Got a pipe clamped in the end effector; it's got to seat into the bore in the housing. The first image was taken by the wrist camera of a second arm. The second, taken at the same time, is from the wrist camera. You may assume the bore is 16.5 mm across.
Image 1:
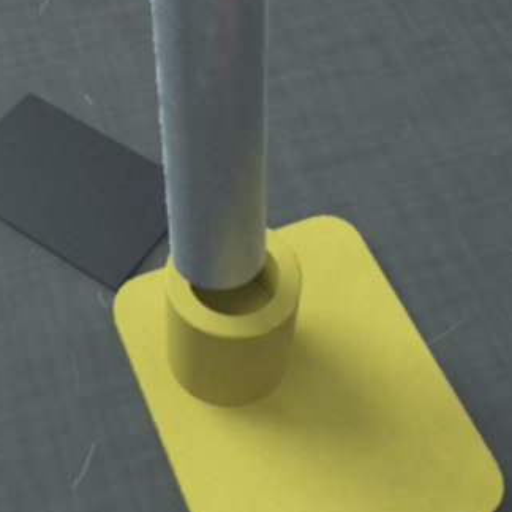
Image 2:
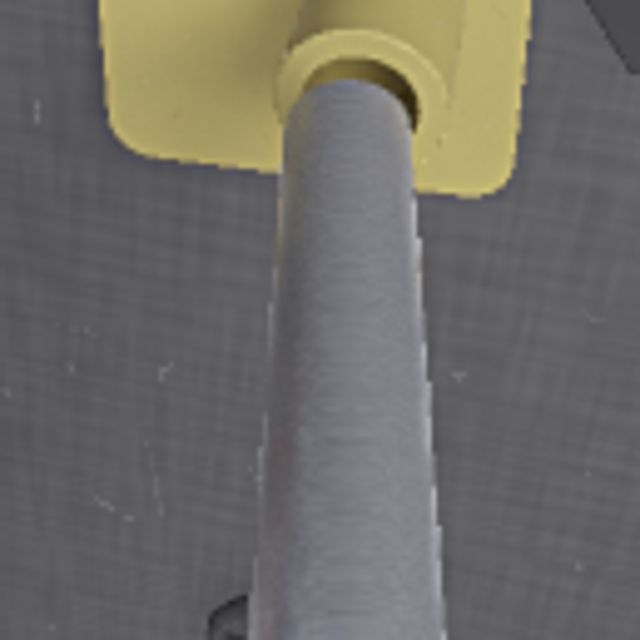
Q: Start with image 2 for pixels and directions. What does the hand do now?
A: Swing the pipe's tail end 9° to the left, pivoting on its leading end. Shift the pipe 0.8 mm to the right and 3.3 mm away from the viewer. Then push it straight in.
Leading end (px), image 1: [218, 252]
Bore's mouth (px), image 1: [233, 274]
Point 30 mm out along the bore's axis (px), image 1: [241, 173]
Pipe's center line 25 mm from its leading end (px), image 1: [214, 144]
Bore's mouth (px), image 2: [360, 106]
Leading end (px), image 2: [347, 131]
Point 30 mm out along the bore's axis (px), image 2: [320, 264]
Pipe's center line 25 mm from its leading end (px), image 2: [347, 275]
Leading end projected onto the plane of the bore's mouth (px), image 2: [358, 86]
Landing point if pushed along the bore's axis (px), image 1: [216, 282]

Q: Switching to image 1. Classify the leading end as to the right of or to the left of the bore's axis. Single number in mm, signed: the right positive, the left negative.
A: -2.9

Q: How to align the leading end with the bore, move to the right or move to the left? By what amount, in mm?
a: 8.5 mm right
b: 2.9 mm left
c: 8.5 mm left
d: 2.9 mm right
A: d
